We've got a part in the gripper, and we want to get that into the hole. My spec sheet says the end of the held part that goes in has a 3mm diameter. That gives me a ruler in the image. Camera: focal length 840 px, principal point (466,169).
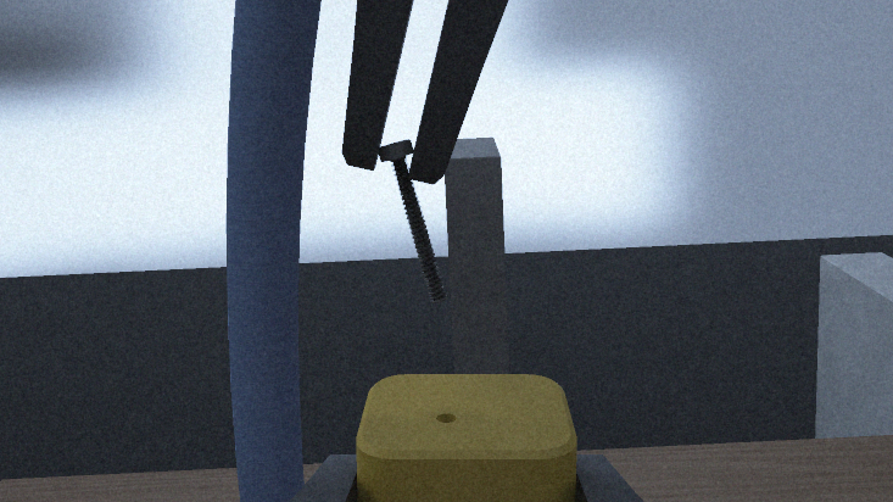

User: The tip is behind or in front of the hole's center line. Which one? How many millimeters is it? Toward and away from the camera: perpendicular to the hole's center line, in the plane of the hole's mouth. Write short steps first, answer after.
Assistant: Tip at (439,300), hole at (446,418)
Gap along the axis ≈ 17.2 mm
Pushed straight in, it lands at (439,397)
Its miss has a component of 20.9 px away from the viewer
Scale that way ≈ 2.68 px/mm
Offset = 20.9 / 2.68 = 7.8 mm
=> 7.8 mm behind
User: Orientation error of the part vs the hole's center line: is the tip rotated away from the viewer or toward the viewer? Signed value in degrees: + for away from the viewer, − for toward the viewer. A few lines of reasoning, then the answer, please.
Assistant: If it were straight, the part would be seen about 72° from end-on
It's seen about 76° from end-on
Its tail end leans 76 - 72 = 4° away from the viewer, so its tip points toward the viewer
=> -4
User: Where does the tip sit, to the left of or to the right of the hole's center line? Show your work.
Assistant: Tip at (439,300), hole at (446,418)
Gap along the axis ≈ 17.2 mm
Pushed straight in, it lands at (439,397)
Its miss has a component of 6.3 px to the left
Scale that way ≈ 6.05 px/mm
Offset = 6.3 / 6.05 = 1.0 mm
=> left
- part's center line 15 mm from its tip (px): (414,214)
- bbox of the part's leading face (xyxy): [430, 297, 447, 303]
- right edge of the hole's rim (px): (456,418)
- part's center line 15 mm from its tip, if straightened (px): (438,212)
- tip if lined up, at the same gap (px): (445,315)
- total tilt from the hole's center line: 16°
